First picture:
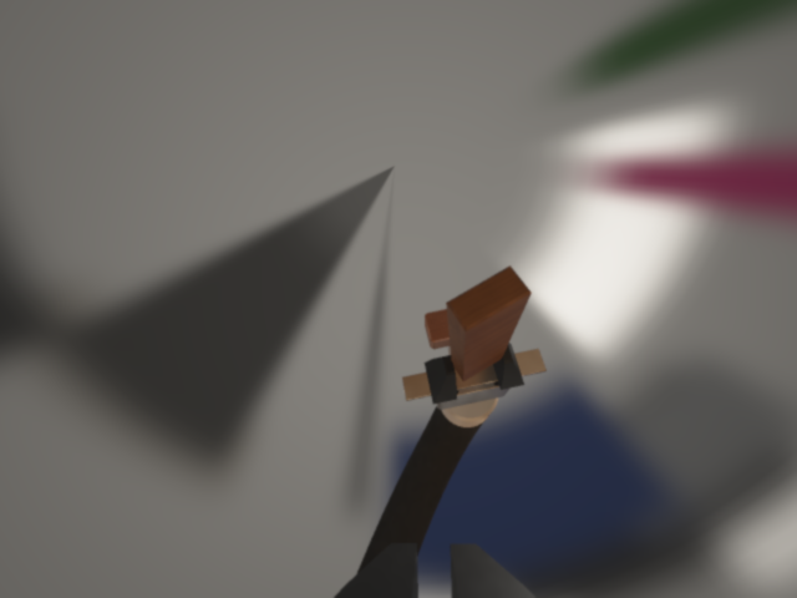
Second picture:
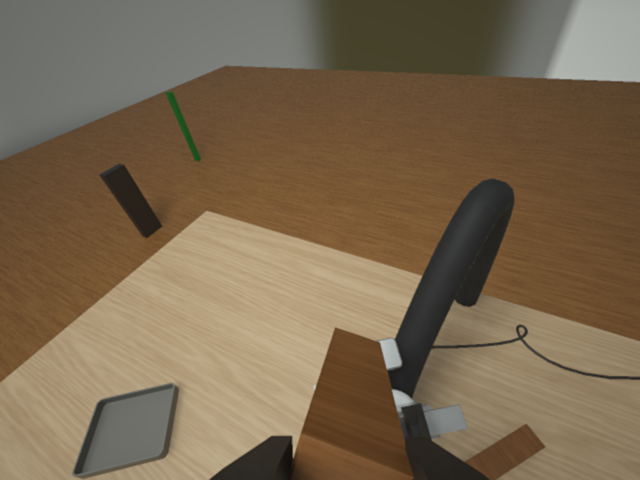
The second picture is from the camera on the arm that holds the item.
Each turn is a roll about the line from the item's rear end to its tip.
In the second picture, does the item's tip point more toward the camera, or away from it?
away
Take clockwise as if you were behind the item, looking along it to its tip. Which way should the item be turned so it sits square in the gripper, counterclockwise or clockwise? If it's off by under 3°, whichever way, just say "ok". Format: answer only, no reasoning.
counterclockwise
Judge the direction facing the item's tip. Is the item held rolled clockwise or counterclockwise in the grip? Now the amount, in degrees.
counterclockwise, 18°
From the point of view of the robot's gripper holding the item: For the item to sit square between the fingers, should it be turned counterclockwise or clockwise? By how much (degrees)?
counterclockwise, 18°
